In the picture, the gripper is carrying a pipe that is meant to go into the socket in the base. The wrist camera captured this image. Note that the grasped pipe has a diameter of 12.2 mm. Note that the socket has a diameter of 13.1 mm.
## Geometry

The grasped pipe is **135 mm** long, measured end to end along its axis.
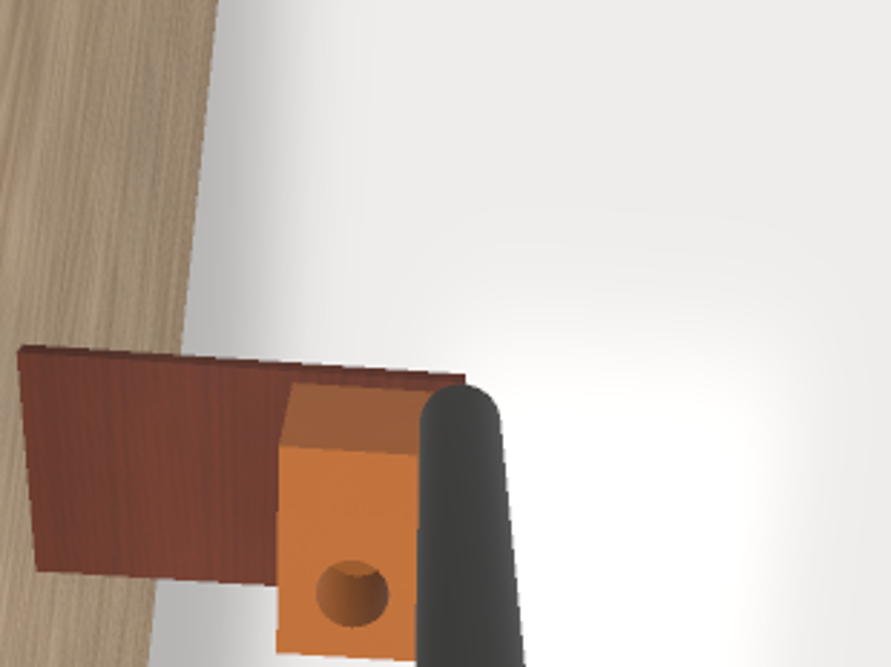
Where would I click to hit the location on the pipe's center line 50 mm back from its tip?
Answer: (466, 569)

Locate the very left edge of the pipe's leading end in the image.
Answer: (419, 422)

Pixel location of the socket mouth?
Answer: (352, 594)

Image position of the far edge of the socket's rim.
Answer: (351, 627)

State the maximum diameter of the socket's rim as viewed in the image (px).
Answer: 73 px

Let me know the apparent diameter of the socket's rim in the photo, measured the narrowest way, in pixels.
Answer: 66 px

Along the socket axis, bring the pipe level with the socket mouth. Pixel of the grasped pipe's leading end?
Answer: (458, 369)

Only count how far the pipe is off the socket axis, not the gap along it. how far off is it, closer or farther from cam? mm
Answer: closer, 40.8 mm

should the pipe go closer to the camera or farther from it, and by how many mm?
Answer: farther from the camera, 40.8 mm

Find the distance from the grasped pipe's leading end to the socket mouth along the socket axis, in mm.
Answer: 25.0 mm

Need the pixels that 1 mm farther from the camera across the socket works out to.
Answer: 5.1

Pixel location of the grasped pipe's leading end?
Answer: (460, 424)

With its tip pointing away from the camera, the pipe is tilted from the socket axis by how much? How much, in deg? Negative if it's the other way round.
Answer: 0.0

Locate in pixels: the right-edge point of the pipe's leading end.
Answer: (500, 426)
